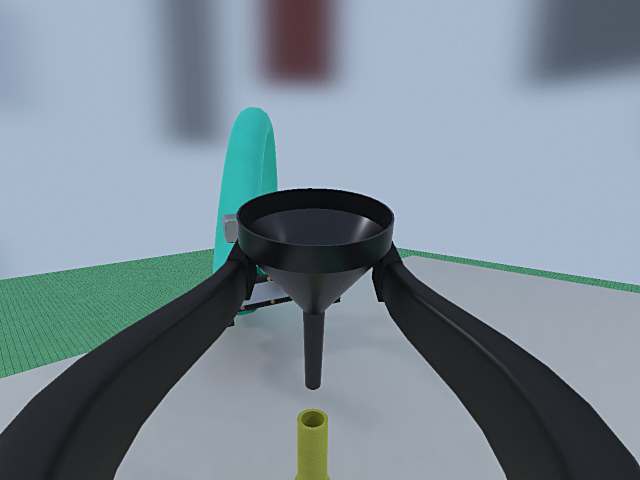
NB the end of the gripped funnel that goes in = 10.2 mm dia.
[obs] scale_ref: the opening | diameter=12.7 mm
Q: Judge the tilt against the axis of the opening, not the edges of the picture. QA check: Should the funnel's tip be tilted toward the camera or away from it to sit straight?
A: The tip should be tilted 16° toward the camera.
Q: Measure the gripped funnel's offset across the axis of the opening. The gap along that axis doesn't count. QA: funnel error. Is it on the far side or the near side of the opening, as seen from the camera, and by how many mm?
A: Near side, 5.1 mm
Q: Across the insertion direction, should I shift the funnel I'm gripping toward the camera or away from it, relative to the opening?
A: I should shift it away from the camera.
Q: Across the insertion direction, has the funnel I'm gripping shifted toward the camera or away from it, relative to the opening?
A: It has shifted toward the camera.
